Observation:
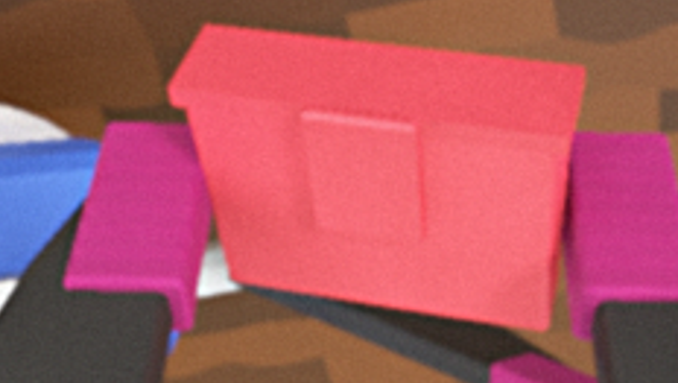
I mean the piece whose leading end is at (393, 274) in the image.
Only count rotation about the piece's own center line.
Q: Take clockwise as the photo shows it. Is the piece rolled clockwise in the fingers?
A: yes
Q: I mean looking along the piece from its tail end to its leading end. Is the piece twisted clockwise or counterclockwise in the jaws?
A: clockwise
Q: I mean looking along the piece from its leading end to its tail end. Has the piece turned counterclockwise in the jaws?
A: yes
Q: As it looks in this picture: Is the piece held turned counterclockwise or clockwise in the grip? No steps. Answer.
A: clockwise
